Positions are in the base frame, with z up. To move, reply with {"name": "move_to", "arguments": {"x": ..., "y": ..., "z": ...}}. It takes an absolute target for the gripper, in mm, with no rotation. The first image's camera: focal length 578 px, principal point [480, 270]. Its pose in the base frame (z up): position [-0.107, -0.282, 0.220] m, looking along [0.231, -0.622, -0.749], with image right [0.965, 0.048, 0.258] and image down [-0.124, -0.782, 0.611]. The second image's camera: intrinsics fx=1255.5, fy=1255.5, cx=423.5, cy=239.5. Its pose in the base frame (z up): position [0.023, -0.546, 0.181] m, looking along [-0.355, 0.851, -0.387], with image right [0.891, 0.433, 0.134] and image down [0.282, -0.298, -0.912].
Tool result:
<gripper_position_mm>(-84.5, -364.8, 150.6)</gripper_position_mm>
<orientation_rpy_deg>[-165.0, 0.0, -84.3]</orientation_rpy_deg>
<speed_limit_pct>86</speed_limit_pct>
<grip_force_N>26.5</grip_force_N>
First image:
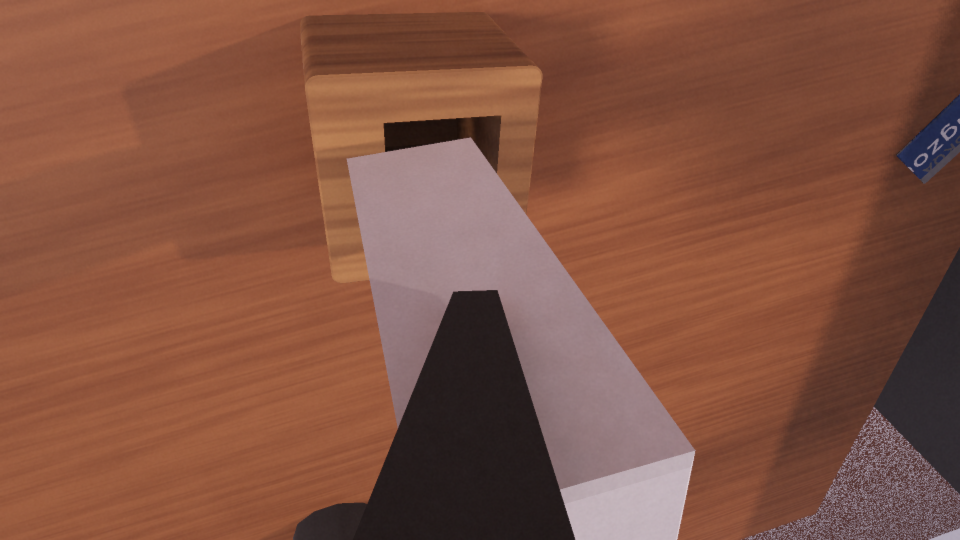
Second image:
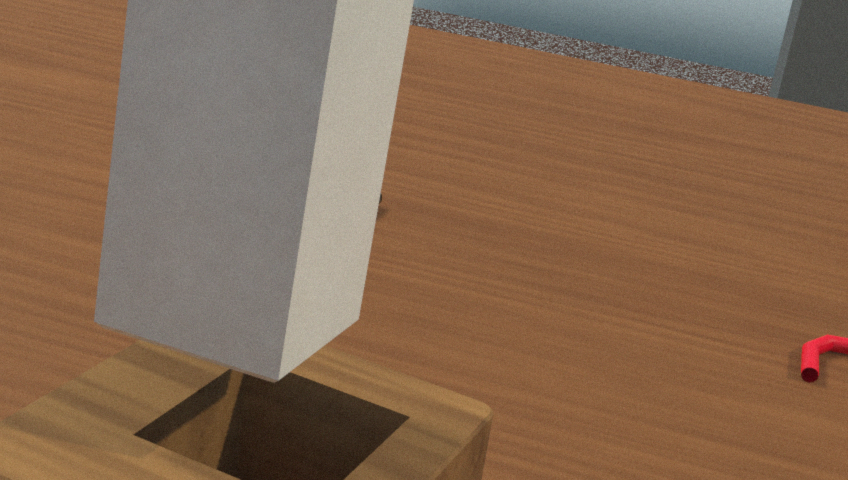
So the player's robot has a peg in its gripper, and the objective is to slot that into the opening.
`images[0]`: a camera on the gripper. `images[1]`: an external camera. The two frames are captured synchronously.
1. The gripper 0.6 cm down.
{"name": "move_to", "arguments": {"x": -84.5, "y": -364.8, "z": 144.6}}
